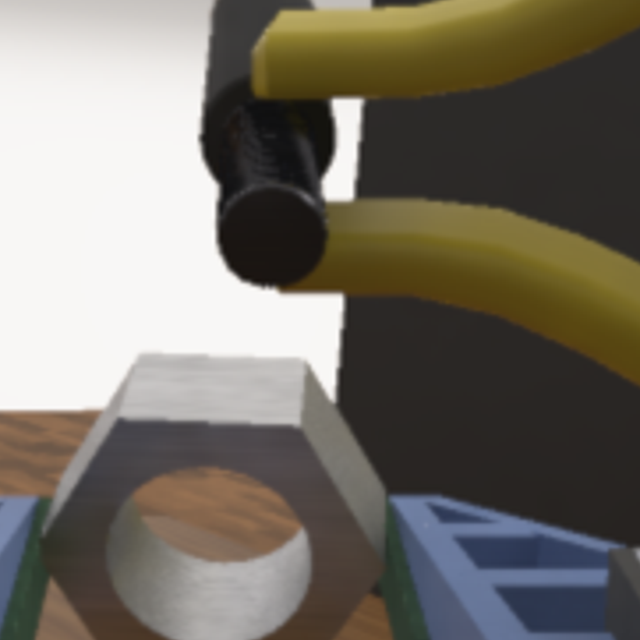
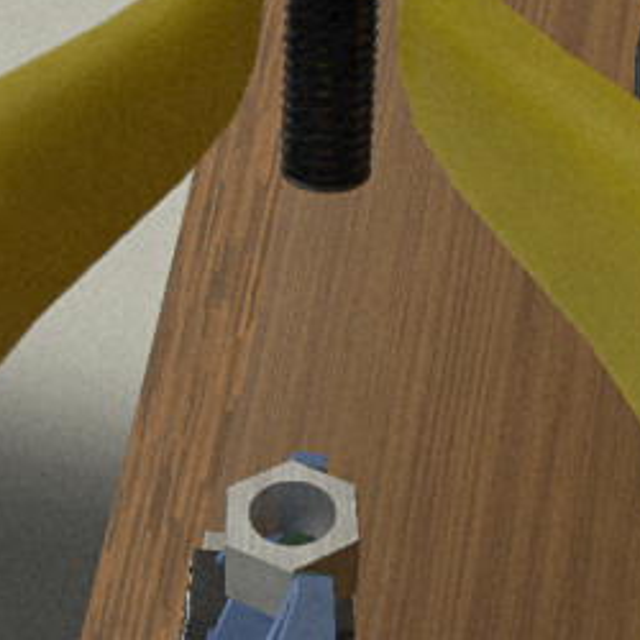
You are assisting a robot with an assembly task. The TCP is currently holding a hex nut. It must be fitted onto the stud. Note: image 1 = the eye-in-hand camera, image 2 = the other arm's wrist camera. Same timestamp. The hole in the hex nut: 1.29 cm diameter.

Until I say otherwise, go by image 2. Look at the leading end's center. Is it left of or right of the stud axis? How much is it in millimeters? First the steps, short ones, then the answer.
Leading end at (292, 512), stud at (325, 174)
Gap along the axis ≈ 57.1 mm
Pushed straight on, it lands at (304, 159)
Its miss has a component of 21.5 px left
Scale that way ≈ 7.7 px/mm
Offset = 21.5 / 7.7 = 2.8 mm
Answer: 2.8 mm left
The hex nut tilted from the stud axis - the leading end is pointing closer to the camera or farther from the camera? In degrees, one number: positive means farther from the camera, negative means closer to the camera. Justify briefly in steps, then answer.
Leading end at (292, 512)
10 mm back along its center line: (290, 563)
If it were straight, that would be at (290, 567)
The difference has a component of 3.6 px farther from the camera
At about 4.84 px/mm, that's 3.6 / 4.84 = 0.7 mm
Its back end leans asin(0.7 / 10) = 4° that way, so its leading end points closer to the camera
Answer: -4
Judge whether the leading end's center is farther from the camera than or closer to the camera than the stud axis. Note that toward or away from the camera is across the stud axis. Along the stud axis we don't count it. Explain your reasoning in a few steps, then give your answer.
Image 2: leading end at (292, 512), stud at (325, 174)
Image 1: leading end at (222, 481), stud at (271, 238)
Let g be the gap along the axis, d the offset away from image 2's camera, and s the offset to the right in image 2
s ≈ -2.8 mm
In image 2 it looks 49.2 mm out along the axis: 0.89 g - 0.45 d = 49.2
In image 1 it looks -4.0 mm across the axis (right is positive): -1.0 d = -4.0
Solving: g = 57.3 mm, d = 4.0 mm
Answer: farther
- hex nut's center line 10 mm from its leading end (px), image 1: (208, 557)
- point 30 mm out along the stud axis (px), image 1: (276, 356)
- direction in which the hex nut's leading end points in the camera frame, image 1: [0.09, -0.36, 0.93]
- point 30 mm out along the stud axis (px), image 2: (317, 371)
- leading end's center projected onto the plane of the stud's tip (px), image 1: (231, 213)
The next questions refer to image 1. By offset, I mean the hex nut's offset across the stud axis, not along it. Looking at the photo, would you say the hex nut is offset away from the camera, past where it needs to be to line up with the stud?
No
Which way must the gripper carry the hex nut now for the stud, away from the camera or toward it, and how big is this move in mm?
Away from the camera, 2.6 mm.
